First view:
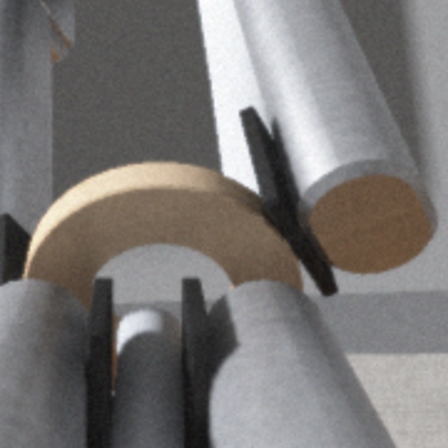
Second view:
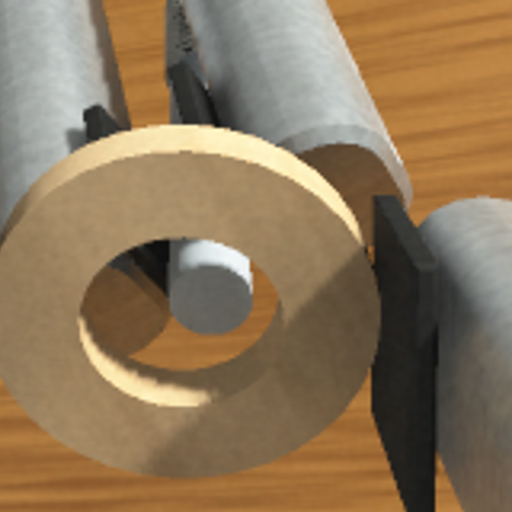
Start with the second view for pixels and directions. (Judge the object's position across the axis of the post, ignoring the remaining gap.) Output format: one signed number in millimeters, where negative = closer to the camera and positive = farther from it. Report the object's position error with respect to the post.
-2.3
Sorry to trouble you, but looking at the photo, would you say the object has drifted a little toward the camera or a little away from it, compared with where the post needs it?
toward
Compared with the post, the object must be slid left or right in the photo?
Right
